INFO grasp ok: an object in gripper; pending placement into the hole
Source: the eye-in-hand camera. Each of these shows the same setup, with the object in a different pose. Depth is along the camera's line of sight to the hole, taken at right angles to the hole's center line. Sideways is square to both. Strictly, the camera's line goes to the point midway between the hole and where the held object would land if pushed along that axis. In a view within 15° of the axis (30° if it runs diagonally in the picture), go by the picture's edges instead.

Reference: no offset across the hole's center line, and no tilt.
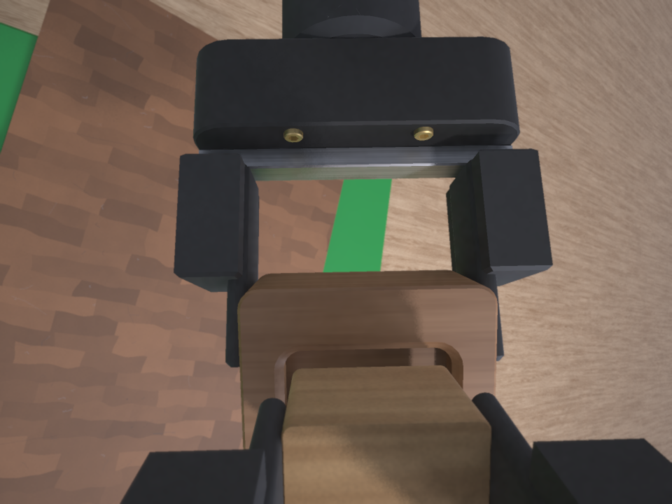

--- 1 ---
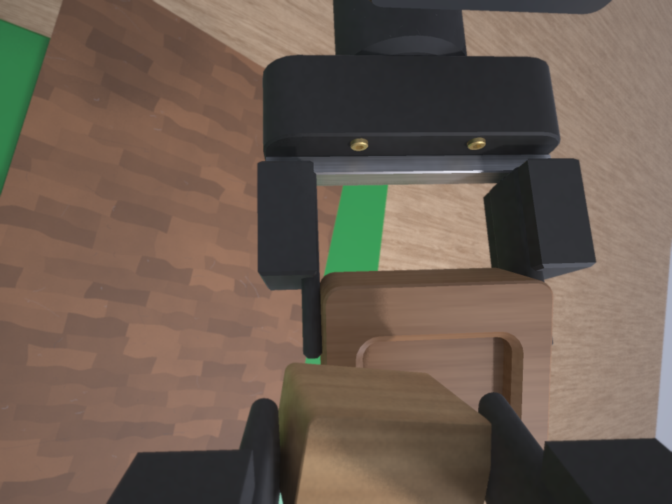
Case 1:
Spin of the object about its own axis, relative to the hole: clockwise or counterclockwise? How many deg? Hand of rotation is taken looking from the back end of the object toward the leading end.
Clockwise, 11°

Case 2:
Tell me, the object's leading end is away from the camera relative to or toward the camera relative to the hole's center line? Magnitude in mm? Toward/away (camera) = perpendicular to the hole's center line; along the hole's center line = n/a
Toward, 11 mm

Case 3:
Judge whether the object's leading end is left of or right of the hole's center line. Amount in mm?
Left, 20 mm

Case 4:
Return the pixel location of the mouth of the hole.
(440, 391)

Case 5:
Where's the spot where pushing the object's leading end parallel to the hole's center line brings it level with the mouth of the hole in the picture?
(348, 391)

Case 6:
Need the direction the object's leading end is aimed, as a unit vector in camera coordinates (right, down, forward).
[-0.25, -0.10, 0.96]

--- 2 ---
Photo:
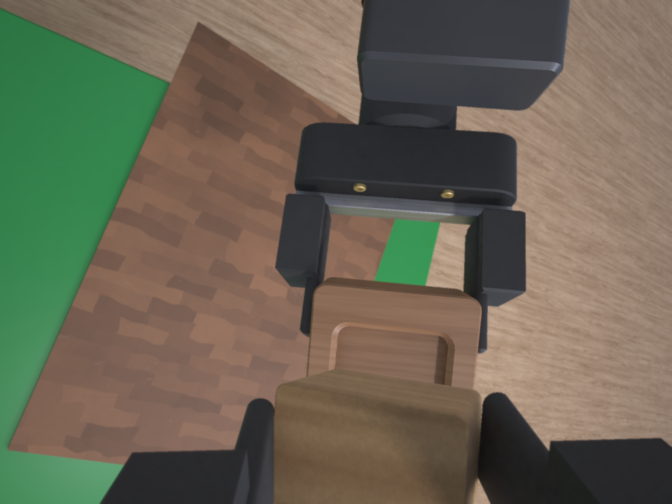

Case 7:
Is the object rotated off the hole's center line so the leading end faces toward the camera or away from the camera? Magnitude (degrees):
Away, 12°

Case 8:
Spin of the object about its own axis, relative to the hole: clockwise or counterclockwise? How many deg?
Counterclockwise, 2°

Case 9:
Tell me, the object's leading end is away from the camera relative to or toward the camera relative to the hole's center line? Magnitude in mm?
Toward, 4 mm

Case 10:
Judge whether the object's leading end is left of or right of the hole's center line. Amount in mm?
Right, 1 mm

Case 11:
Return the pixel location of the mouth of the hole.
(389, 368)

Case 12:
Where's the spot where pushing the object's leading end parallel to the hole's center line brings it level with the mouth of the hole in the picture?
(390, 356)

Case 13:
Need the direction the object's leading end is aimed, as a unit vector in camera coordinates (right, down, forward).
[0.40, 0.13, 0.91]

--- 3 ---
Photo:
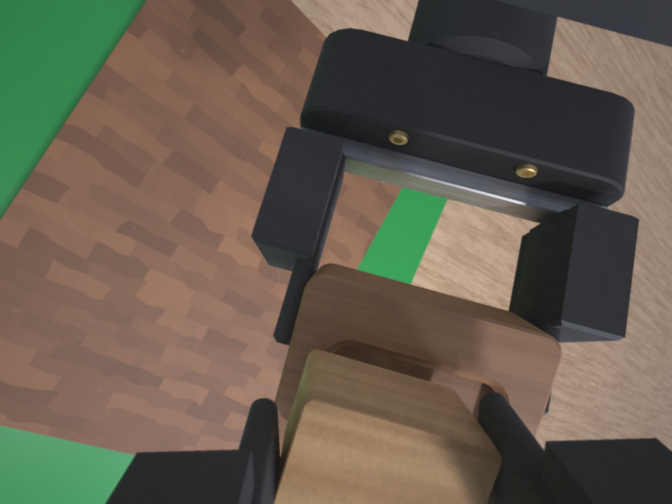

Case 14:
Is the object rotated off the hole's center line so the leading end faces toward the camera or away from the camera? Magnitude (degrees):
Toward, 2°

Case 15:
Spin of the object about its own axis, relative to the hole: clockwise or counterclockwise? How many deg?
Clockwise, 2°

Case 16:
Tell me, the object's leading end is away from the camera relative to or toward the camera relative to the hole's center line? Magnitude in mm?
Toward, 4 mm

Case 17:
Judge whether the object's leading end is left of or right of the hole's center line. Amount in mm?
Left, 7 mm

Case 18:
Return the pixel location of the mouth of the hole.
(403, 421)

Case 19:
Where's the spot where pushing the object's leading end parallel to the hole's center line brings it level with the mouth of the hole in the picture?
(370, 409)

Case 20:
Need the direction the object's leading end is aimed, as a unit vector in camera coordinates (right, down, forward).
[-0.02, -0.11, 0.99]

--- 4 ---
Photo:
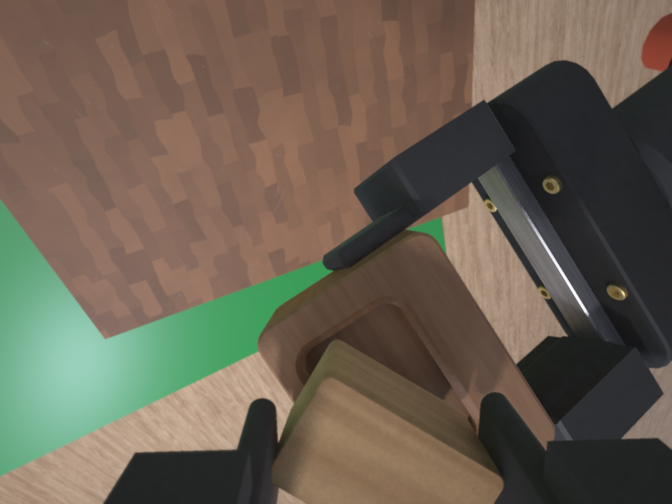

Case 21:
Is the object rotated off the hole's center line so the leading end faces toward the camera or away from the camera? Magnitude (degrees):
Away, 3°

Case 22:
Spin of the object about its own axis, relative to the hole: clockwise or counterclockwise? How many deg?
Counterclockwise, 27°

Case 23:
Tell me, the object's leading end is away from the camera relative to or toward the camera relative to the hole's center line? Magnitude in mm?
Away, 2 mm

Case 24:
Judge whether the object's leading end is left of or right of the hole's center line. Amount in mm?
Left, 4 mm

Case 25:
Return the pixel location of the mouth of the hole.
(392, 400)

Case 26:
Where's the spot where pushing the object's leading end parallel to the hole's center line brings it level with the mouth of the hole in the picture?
(376, 412)

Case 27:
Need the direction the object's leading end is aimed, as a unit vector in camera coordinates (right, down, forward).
[0.06, -0.05, 1.00]
